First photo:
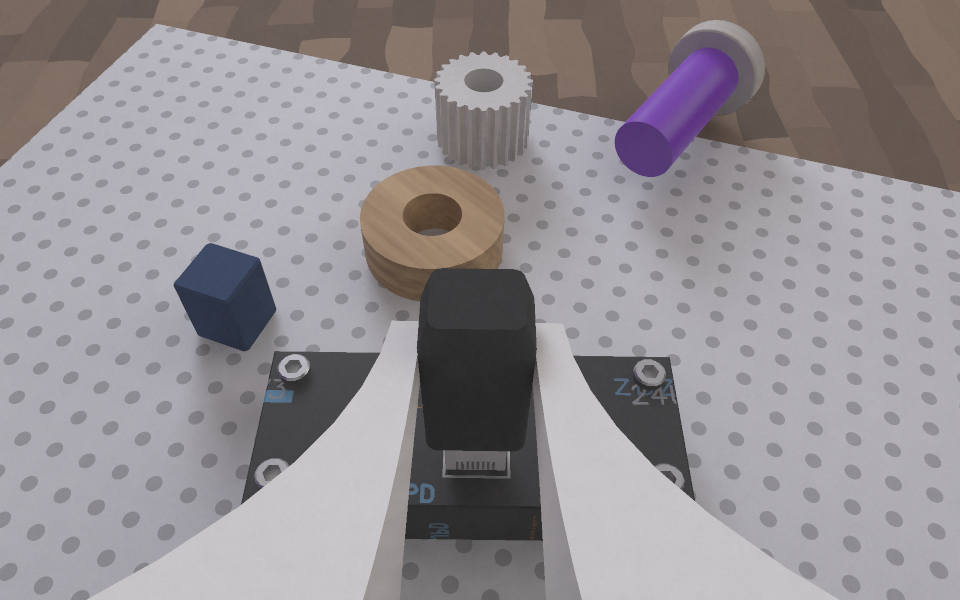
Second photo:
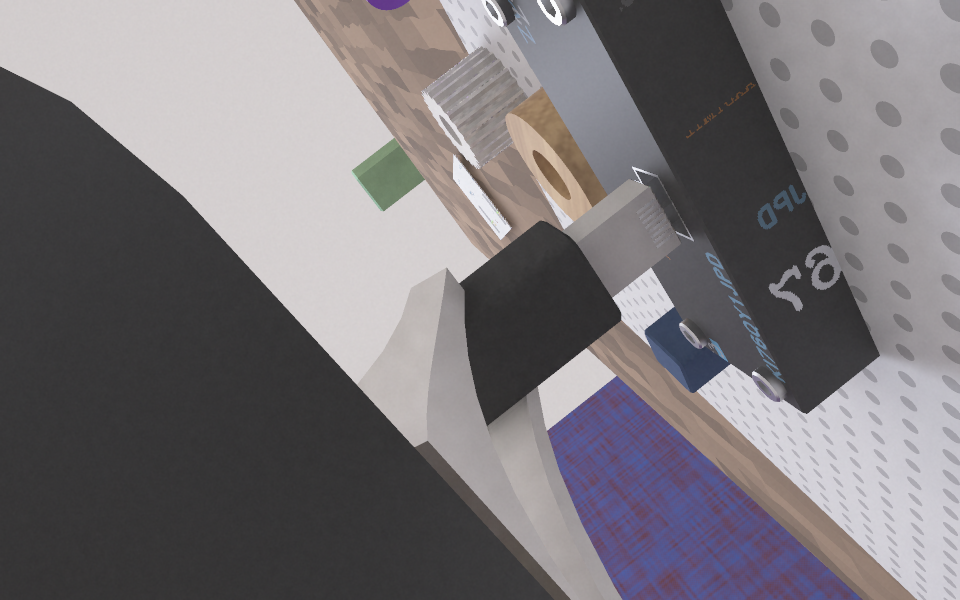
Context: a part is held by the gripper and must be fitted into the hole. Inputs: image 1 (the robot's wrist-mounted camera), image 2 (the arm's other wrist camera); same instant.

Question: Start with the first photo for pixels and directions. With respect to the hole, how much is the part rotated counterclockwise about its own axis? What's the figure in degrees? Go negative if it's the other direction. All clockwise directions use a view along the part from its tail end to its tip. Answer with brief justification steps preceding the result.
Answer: Across its tip, its midline runs from (446, 454) to (504, 455)
Matched to the hole, that would run from (446, 454) to (504, 455)
So it's rolled about 0°
Answer: 0
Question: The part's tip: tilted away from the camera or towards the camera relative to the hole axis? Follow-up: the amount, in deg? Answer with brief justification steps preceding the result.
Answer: Tip at (475, 455)
30 mm back along its center line: (476, 372)
If it were straight, that would be at (476, 373)
The difference has a component of 0.3 px away from the camera
At about 5.1 px/mm, that's 0.3 / 5.1 = 0.1 mm
Its tail end leans asin(0.1 / 30) = 0° that way
Answer: 0°
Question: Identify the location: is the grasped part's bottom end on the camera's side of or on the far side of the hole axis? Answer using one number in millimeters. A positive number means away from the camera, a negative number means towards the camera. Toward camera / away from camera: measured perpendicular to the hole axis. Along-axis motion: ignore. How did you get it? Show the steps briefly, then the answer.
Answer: The first photo: tip at (475, 455), hole at (476, 458)
The second photo: tip at (656, 210), hole at (663, 203)
Let g be the gap along the axis, d the offset away from the first photo's camera, and s the offset to the right in the first photo
s ≈ -0.2 mm
In the first photo it looks 0.7 mm out along the axis: 0.44 g + 0.9 d = 0.7
In the second photo it looks 1.5 mm out along the axis: 0.96 g + 0.26 d - 0.14 s = 1.5
Solving: g = 1.5 mm, d = 0.0 mm
Answer: 0.0
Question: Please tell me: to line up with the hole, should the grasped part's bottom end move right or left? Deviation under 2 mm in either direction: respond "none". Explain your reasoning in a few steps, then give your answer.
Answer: Tip at (475, 455), hole at (476, 458)
Gap along the axis ≈ 1.5 mm
Pushed straight in, it lands at (475, 458)
Its miss has a component of 1.2 px left
Scale that way ≈ 5.02 px/mm
Offset = 1.2 / 5.02 = 0.2 mm
Answer: none
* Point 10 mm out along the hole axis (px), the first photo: (477, 434)
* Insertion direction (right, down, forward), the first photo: [-0.01, 0.62, 0.79]
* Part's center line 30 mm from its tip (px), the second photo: (509, 325)
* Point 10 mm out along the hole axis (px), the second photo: (614, 241)
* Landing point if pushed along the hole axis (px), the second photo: (663, 204)
